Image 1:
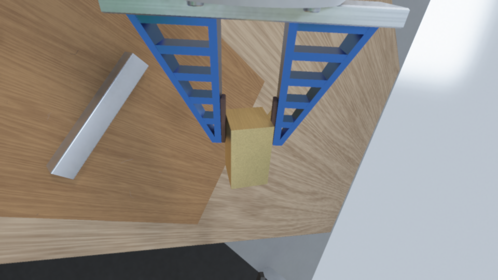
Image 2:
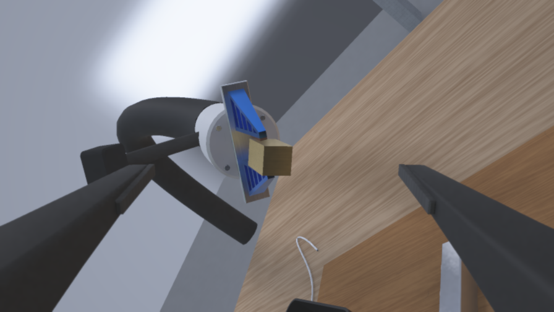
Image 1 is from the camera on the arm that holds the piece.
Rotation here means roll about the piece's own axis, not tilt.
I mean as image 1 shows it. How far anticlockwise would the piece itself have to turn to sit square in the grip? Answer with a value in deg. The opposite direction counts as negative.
-15
